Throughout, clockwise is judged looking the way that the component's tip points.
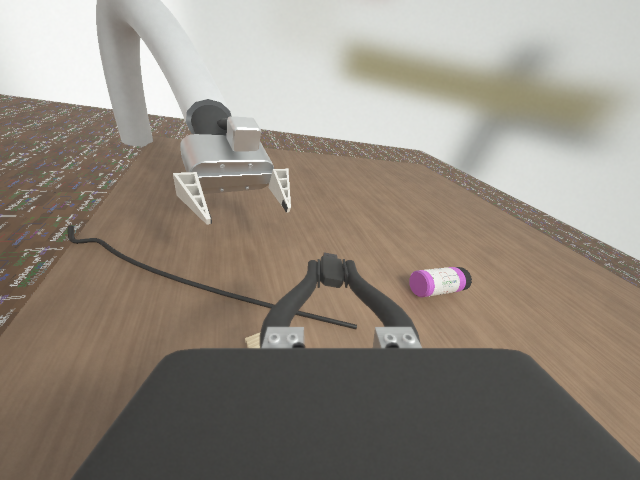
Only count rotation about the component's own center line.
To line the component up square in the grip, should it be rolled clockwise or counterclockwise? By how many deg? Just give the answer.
Counterclockwise, 11.4 deg
